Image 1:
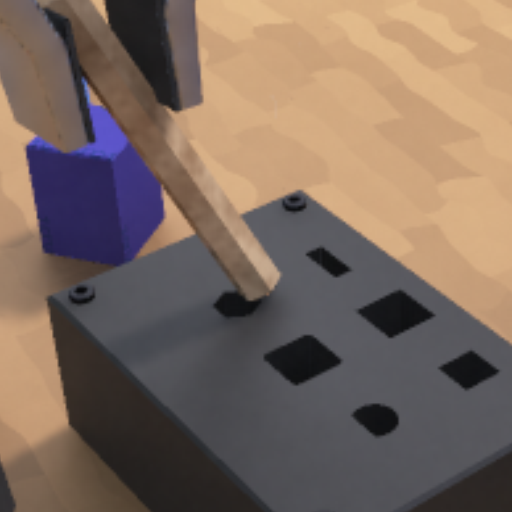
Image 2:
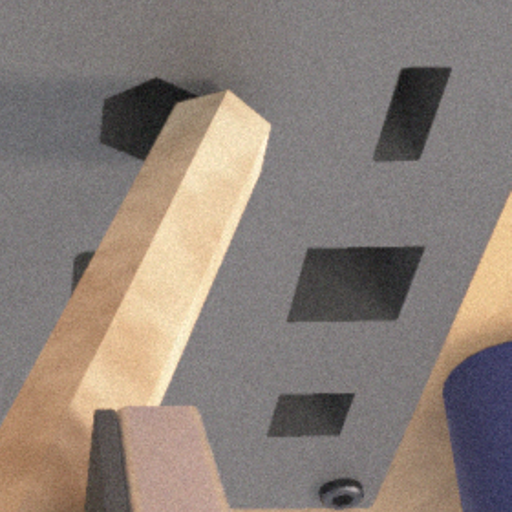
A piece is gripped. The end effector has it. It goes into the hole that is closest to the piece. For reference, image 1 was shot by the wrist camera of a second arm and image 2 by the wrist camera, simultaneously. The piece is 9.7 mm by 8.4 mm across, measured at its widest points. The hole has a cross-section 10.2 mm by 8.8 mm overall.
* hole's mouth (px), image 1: (237, 303)
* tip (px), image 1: (260, 285)
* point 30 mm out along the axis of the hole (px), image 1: (225, 180)
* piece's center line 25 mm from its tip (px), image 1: (200, 200)
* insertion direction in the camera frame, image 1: [0.00, 0.82, 0.58]
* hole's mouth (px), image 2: (150, 120)
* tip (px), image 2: (219, 135)
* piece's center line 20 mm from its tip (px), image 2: (157, 263)
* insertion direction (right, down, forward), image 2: [0.00, -0.81, 0.59]
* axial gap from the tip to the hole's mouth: 2.0 mm
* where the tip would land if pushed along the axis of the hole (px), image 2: (216, 120)
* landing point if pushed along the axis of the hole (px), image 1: (261, 292)

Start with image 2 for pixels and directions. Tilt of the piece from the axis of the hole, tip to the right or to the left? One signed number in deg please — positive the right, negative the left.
+19

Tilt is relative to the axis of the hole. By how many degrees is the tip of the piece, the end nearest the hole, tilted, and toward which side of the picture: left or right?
19° to the right

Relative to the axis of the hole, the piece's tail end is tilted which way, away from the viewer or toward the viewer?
toward

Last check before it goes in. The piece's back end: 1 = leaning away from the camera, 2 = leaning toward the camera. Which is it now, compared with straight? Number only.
2

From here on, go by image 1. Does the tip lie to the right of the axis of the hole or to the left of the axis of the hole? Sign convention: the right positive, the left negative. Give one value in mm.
+5.1
